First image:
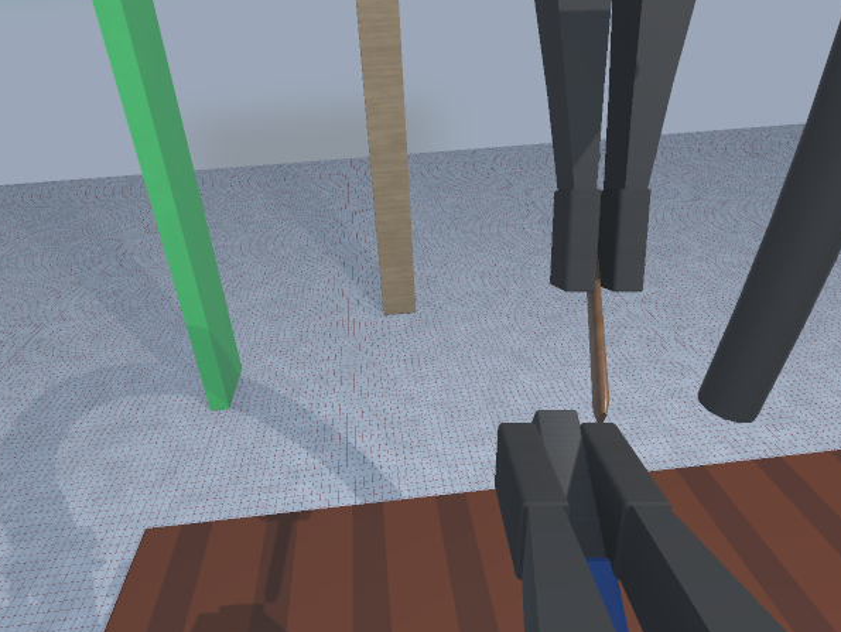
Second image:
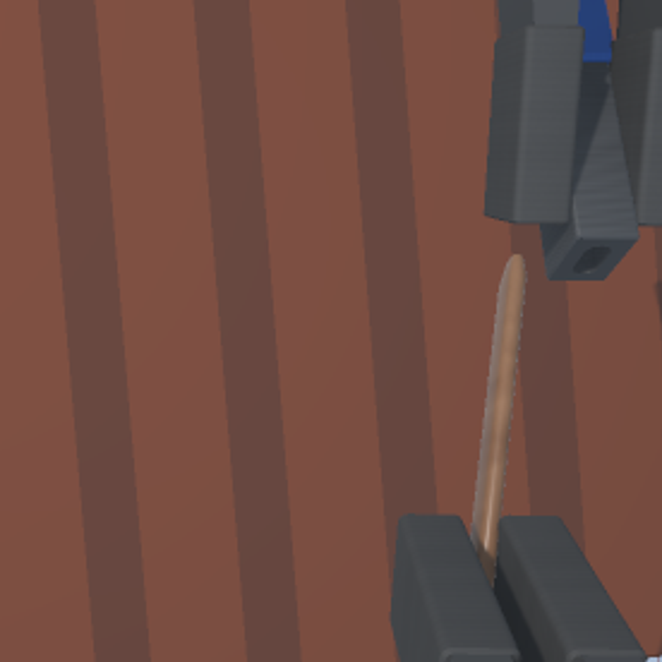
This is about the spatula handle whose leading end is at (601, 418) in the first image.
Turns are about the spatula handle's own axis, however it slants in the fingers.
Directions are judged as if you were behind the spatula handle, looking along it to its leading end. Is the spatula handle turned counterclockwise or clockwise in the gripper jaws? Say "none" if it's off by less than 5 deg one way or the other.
none
